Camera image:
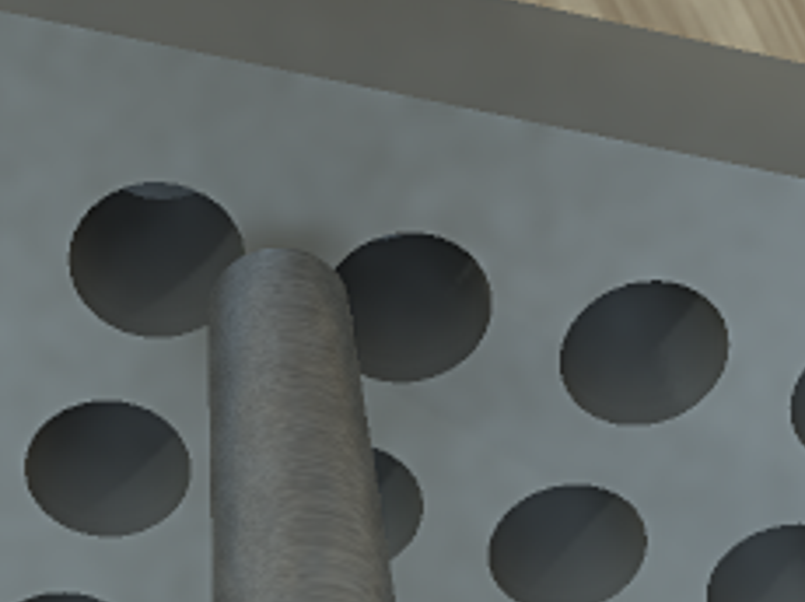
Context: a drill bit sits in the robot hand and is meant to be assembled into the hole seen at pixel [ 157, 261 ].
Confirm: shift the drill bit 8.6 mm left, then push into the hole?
Yes. It's already straight, so go ahead.

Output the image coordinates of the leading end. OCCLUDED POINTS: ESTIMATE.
(277, 303)

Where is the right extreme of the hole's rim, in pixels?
(245, 259)

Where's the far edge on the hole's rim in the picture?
(160, 337)

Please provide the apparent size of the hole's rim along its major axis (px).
177

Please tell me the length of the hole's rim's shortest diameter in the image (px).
155

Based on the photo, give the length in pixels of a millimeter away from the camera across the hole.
11.9

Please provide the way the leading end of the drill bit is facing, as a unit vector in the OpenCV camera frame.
[-0.04, -0.48, 0.88]

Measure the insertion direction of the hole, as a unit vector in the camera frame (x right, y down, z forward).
[-0.04, -0.48, 0.88]

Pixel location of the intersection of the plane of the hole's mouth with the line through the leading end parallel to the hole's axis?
(273, 256)

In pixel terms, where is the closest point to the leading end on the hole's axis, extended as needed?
(155, 308)

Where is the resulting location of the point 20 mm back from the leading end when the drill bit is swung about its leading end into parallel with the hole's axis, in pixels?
(291, 466)

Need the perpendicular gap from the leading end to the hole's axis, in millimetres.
8.6
